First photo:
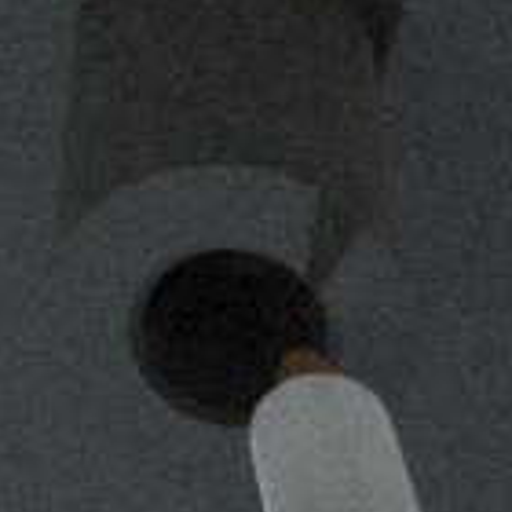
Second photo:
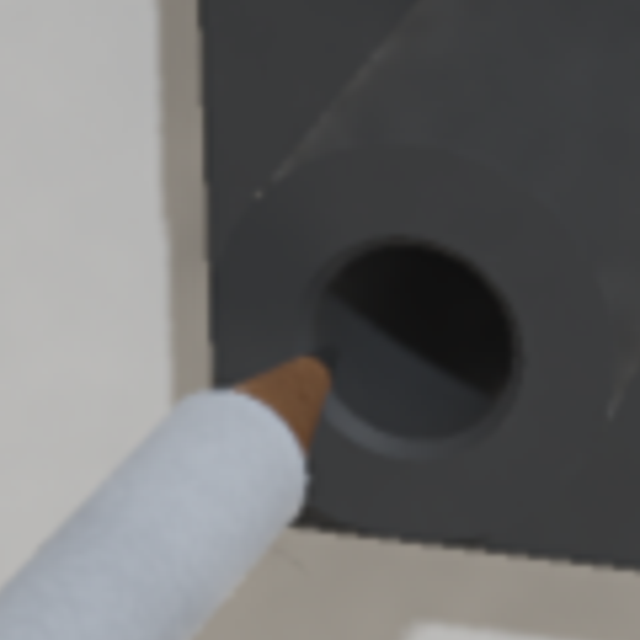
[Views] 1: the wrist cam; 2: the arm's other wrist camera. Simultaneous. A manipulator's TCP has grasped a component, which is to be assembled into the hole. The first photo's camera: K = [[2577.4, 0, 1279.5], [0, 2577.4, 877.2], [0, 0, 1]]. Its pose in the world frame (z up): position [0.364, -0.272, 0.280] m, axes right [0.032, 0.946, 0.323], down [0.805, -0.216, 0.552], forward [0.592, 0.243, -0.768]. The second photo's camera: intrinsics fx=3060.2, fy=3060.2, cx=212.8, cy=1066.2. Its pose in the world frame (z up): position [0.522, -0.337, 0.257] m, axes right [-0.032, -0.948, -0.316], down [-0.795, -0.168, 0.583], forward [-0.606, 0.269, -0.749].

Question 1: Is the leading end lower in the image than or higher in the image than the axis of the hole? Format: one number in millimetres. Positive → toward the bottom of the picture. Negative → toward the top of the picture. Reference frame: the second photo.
-0.3

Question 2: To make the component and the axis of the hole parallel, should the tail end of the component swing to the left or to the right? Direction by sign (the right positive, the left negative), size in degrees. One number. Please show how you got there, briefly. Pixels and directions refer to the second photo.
Leading end at (332, 352)
30 mm back along its center line: (138, 569)
If it were straight, that would be at (174, 577)
The difference has a component of 37.0 px to the left
At about 17.57 px/mm, that's 37.0 / 17.57 = 2.1 mm
Its tail end leans asin(2.1 / 30) = 4° that way, so its leading end points to the right
So: 4

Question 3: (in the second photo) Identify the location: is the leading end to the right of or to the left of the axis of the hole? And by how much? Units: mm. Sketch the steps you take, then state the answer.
Leading end at (332, 352), hole at (407, 350)
Gap along the axis ≈ 2.3 mm
Pushed straight in, it lands at (342, 337)
Its miss has a component of 66.1 px to the left
Scale that way ≈ 15.64 px/mm
Offset = 66.1 / 15.64 = 4.2 mm
So: 4.2 mm left
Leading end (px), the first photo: (297, 344)
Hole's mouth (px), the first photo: (236, 336)
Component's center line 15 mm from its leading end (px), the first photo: (319, 427)
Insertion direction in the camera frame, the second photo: [0.32, -0.58, 0.75]
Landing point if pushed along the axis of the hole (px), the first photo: (296, 332)

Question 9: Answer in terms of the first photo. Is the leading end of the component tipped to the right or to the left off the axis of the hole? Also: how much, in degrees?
4 degrees left

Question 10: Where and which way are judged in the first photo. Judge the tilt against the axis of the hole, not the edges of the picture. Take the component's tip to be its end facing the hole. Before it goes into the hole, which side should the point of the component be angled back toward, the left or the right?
It should be angled back toward the right.
